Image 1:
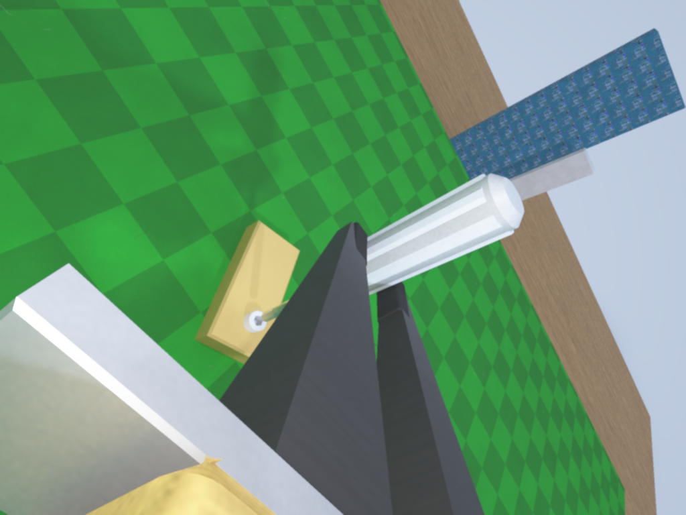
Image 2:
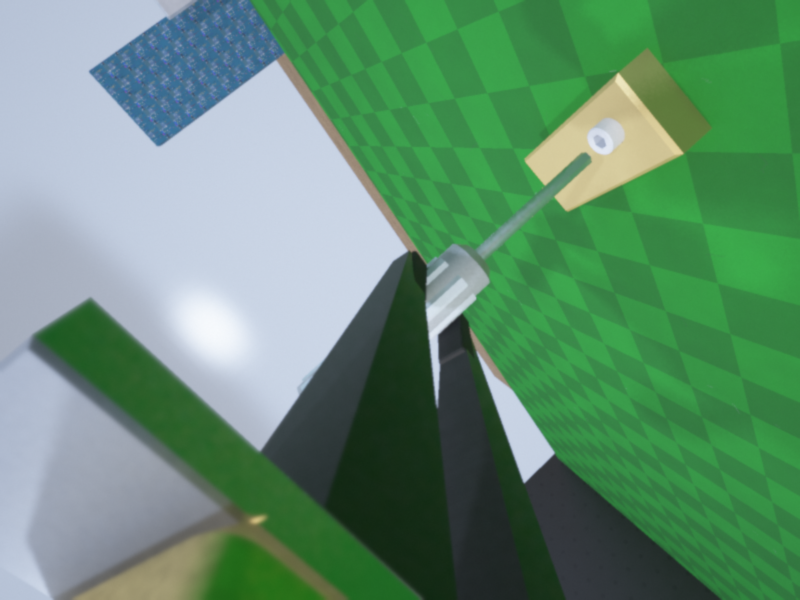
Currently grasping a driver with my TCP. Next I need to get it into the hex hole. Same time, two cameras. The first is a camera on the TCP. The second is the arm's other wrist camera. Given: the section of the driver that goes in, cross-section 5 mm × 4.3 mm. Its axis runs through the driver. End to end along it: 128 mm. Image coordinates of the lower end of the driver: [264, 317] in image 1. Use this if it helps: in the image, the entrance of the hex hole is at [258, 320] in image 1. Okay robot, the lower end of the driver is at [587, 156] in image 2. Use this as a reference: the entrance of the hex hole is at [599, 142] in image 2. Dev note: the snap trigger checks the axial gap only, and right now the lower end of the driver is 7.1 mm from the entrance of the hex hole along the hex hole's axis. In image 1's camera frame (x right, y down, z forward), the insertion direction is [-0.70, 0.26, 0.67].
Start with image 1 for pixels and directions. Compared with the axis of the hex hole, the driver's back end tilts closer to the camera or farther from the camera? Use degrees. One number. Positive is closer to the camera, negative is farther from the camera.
-3
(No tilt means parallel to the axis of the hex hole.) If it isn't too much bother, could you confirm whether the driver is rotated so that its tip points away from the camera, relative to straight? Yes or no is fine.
No
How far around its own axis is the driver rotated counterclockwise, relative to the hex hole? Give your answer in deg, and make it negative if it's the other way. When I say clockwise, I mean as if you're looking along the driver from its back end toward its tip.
-17
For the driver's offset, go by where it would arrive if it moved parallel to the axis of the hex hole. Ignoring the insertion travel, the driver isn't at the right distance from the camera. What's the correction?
Move it farther from the camera.
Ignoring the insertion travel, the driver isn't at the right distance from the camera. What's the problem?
It's too close to the camera.
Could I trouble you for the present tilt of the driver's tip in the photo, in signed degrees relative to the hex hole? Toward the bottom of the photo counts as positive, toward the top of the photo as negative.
+6°
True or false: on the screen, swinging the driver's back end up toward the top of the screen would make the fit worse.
True
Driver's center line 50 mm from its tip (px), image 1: [333, 284]
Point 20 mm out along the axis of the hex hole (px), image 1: [281, 313]
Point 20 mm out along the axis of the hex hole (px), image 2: [558, 178]
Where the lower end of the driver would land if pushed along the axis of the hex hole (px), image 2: [601, 144]
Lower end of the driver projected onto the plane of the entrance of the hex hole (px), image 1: [256, 320]
